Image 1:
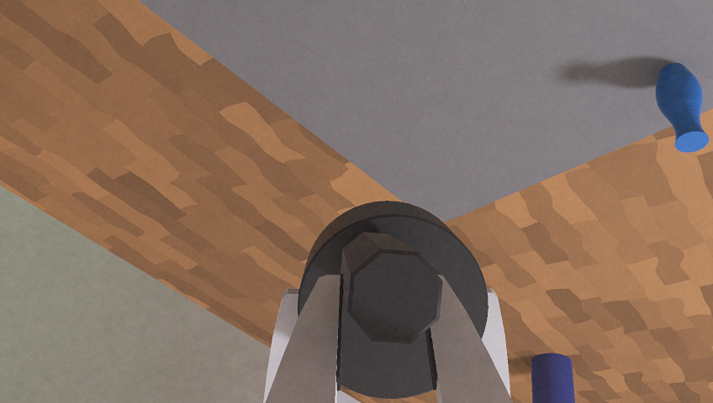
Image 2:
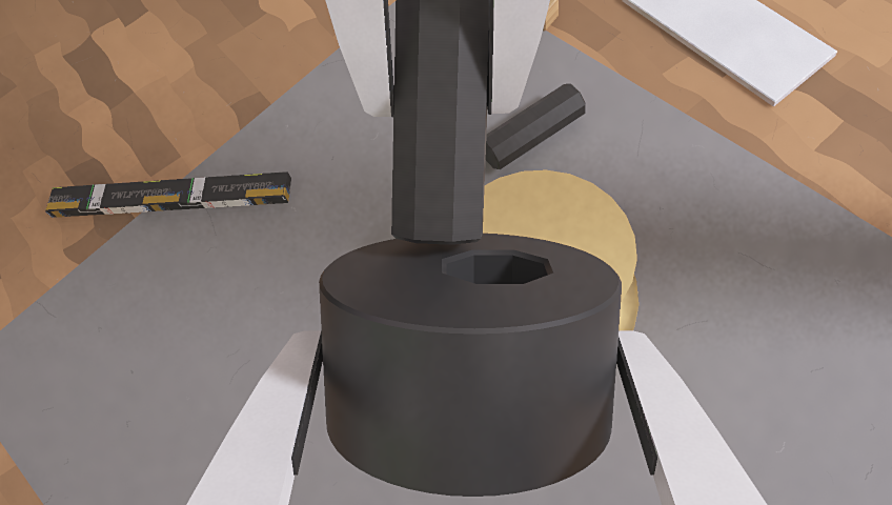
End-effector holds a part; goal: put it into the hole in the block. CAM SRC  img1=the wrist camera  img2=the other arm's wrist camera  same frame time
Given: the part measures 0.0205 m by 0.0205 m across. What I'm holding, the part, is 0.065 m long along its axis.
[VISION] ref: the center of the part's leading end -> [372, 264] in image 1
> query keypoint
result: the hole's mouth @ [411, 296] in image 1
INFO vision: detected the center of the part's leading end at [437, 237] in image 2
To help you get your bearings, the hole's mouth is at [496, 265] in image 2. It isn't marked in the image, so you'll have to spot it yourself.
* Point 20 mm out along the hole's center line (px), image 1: [418, 315]
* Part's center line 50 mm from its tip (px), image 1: [388, 286]
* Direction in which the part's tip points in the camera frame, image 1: [-0.05, -0.01, 1.00]
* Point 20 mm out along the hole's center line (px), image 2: [498, 176]
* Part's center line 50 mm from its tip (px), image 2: [444, 15]
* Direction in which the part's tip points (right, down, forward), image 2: [-0.03, 0.98, 0.17]
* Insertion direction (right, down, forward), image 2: [0.00, 0.96, 0.29]
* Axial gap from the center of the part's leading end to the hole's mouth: 3.0 mm
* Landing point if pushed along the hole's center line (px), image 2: [437, 250]
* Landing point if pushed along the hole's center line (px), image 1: [372, 262]
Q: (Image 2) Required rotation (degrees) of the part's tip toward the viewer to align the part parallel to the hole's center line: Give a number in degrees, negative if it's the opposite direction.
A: -7
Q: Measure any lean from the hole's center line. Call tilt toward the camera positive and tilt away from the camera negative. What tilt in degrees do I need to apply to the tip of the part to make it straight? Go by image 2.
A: -7°
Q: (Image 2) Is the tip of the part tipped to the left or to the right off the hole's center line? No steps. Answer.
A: Left
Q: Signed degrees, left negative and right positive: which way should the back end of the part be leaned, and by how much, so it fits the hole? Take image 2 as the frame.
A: -2°
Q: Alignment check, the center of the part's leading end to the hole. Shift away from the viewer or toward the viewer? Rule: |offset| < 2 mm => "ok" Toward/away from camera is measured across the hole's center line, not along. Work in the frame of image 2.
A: Toward
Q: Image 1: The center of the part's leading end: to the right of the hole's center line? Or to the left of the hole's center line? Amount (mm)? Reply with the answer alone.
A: Left, 9.2 mm
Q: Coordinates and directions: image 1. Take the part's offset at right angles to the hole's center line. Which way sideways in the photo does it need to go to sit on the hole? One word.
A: right
